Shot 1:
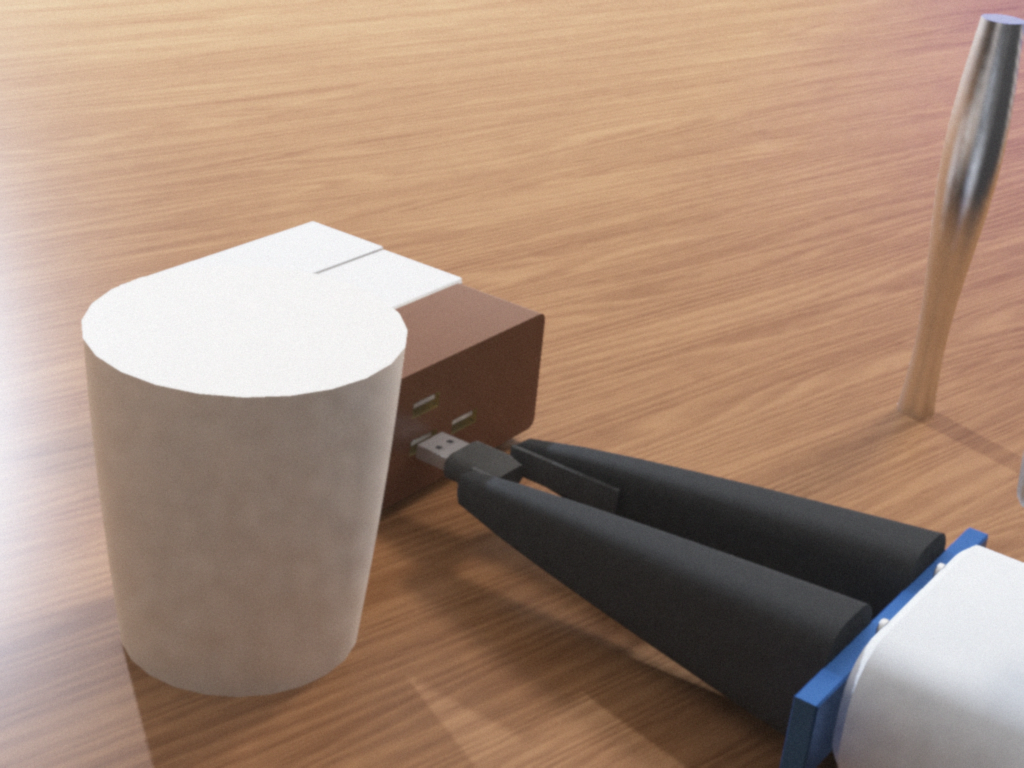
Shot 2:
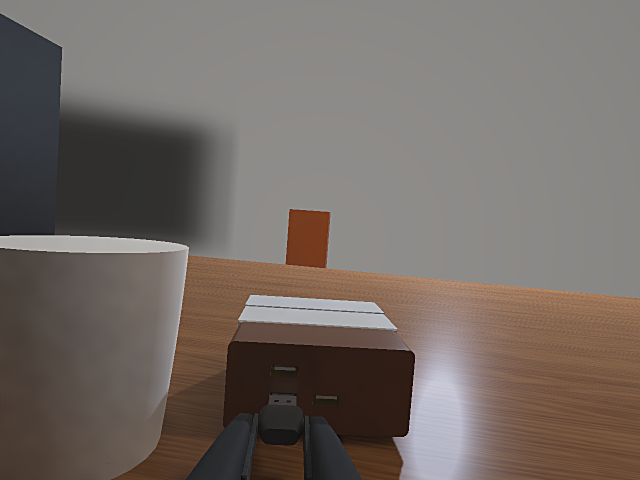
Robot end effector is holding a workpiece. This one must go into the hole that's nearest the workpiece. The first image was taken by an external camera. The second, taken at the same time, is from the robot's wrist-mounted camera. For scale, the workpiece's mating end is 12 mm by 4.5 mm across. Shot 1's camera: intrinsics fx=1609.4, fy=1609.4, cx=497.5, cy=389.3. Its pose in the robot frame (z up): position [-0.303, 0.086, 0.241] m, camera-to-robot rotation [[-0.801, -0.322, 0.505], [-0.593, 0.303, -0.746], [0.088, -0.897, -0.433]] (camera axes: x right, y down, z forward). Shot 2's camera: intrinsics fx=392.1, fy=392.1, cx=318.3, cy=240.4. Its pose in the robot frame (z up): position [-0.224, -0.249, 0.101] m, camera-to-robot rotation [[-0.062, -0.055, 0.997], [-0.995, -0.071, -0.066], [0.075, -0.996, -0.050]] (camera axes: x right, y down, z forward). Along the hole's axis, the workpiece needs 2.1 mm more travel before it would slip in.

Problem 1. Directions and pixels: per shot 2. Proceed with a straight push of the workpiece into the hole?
Yes. It's lined up and straight, so guide it straight in.
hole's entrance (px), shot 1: [423, 442]
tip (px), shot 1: [428, 444]
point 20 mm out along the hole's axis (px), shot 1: [477, 466]
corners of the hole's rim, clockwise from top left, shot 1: [410, 441], [437, 428], [435, 442], [409, 456]
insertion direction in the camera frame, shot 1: [-0.80, -0.32, 0.50]
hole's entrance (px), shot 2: [282, 398]
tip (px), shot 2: [282, 400]
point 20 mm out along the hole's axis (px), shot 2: [281, 420]
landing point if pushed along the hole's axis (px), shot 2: [282, 398]
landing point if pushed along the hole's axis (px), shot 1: [423, 442]
